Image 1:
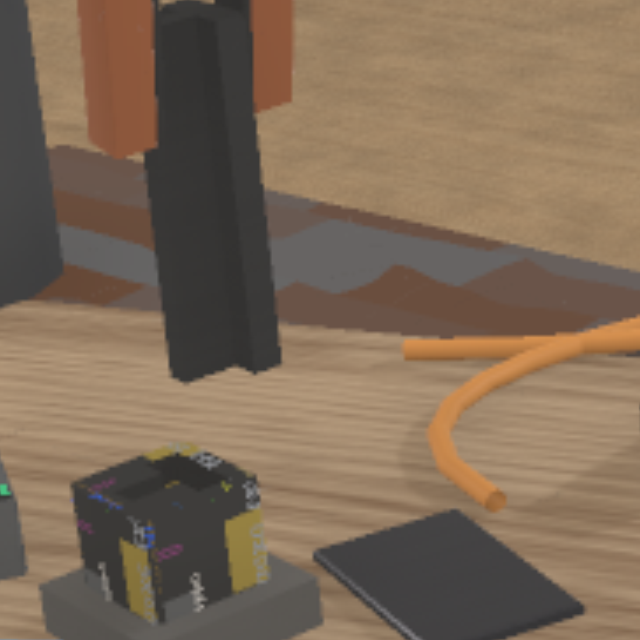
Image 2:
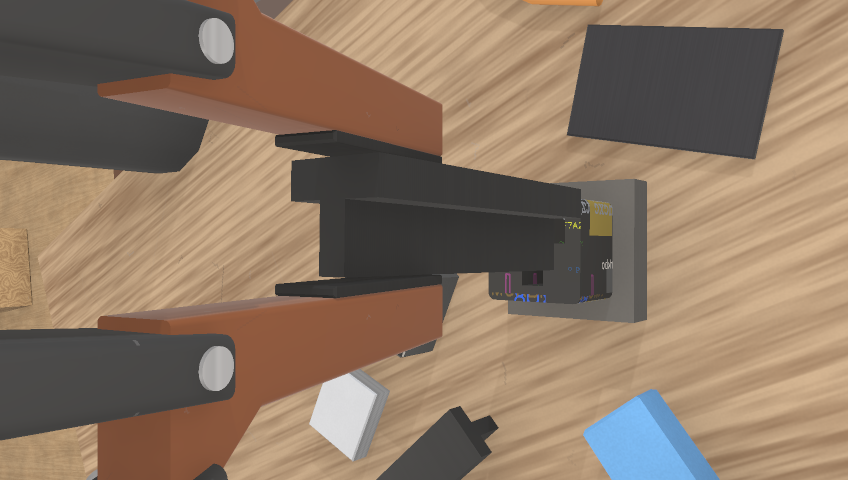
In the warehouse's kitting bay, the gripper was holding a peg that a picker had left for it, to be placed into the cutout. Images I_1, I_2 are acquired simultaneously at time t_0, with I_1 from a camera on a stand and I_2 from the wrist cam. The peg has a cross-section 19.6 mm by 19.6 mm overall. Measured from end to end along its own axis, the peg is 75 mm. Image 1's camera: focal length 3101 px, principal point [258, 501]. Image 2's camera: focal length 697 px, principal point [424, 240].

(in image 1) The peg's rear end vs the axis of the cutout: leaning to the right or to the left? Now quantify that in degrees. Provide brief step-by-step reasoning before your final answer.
Tip at [216, 366]
50 mm back along its center line: [190, 136]
If it were straight, that would be at [187, 136]
The difference has a component of 2.5 px to the right
At about 4.96 px/mm, that's 2.5 / 4.96 = 0.5 mm
Its rear end leans asin(0.5 / 50) = 1° that way, so its tip points to the left
Final answer: 1 degree right
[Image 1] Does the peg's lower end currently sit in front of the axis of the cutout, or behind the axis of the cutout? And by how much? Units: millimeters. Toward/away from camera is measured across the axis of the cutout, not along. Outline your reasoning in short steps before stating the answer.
Image 1: tip at [216, 366], cutout at [163, 480]
Image 2: tip at [543, 230], cutout at [532, 250]
Let g be the gap along the axis, d the offset away from image 1's camera, and s the offset to the right in image 1
s ≈ 14.5 mm
In image 1 it looks 21.8 mm out along the axis: 0.91 g + 0.4 d = 21.8
In image 2 it looks -2.9 mm out along the axis: 0.47 g + 0.75 d - 0.47 s = -2.9
Solving: g = 29.9 mm, d = -13.5 mm
Final answer: 13.5 mm in front
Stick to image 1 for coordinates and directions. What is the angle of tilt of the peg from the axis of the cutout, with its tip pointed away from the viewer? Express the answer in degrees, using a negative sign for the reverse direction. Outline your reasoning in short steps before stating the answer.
If it were straight, the peg would be seen about 68° from end-on
It's seen about 68° from end-on
Its rear end leans 68 - 68 = 0°
Final answer: 0
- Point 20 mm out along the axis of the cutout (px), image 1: [151, 395]
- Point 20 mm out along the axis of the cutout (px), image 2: [498, 251]
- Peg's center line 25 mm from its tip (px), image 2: [491, 226]
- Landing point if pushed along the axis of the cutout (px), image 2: [592, 232]
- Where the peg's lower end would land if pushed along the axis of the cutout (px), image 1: [233, 497]
